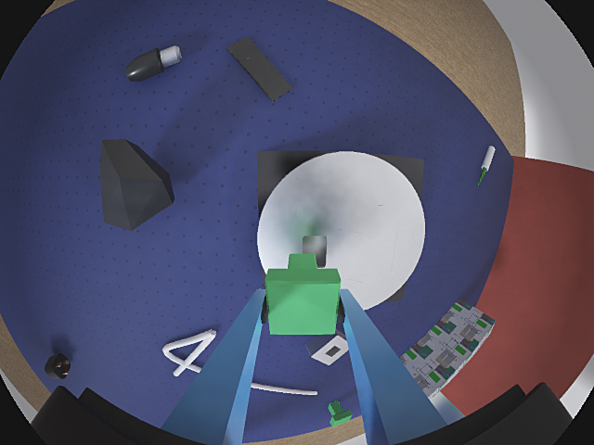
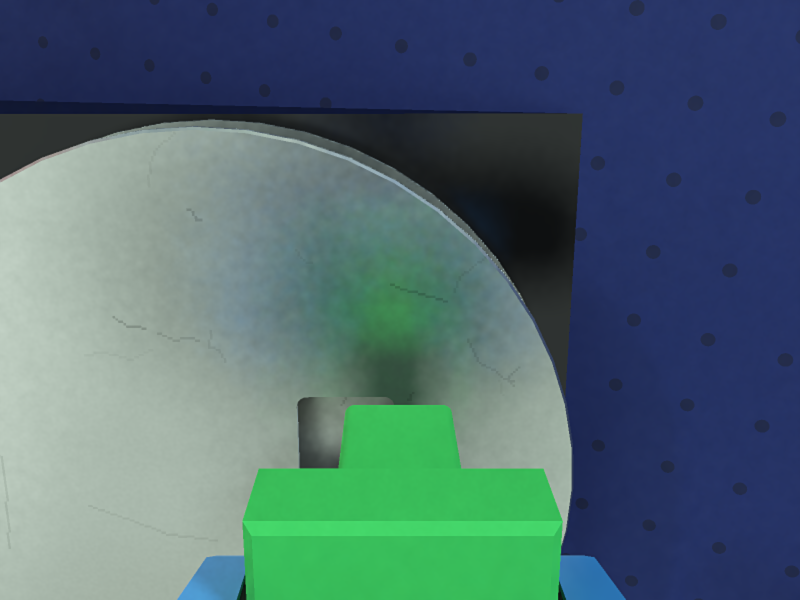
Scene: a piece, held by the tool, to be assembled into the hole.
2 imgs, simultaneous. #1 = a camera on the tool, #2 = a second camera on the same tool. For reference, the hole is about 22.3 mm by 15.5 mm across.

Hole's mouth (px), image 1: (314, 252)
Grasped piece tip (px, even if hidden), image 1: (302, 269)
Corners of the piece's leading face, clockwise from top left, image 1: (290, 254), (313, 254), (312, 284), (291, 284)
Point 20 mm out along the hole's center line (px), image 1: (316, 266)
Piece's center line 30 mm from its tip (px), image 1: (302, 299)
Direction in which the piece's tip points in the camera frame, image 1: [0.00, -0.28, 0.96]
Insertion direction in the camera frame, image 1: [0.01, -0.28, 0.96]
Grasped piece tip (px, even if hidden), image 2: (398, 472)
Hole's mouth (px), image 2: (346, 461)
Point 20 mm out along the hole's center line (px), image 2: (340, 528)
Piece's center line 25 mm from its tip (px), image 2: (400, 576)
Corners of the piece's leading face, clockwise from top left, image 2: (351, 408), (445, 408), (442, 534), (353, 534)
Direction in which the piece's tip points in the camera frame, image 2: [0.00, -0.28, 0.96]
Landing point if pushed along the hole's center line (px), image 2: (396, 430)
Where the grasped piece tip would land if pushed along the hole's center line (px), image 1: (302, 259)

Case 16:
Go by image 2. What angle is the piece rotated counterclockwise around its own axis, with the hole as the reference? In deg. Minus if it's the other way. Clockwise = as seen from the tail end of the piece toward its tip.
0.0

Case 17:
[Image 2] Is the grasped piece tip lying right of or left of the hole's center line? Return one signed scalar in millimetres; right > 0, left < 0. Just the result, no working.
7.9

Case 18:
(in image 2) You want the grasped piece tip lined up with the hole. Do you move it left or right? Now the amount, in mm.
Left, 7.9 mm

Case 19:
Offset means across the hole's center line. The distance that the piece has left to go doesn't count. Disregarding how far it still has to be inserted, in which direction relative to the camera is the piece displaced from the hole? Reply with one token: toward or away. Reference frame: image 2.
toward

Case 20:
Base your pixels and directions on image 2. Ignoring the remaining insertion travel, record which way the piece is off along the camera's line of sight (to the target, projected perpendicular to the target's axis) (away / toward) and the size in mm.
Toward, 5.6 mm

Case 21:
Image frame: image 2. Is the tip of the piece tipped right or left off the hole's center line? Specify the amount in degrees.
Right, 0.6°

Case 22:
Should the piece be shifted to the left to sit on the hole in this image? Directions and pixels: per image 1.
No

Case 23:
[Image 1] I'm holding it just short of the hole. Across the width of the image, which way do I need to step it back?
To the right.

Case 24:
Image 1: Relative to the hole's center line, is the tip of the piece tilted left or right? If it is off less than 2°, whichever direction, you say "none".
none
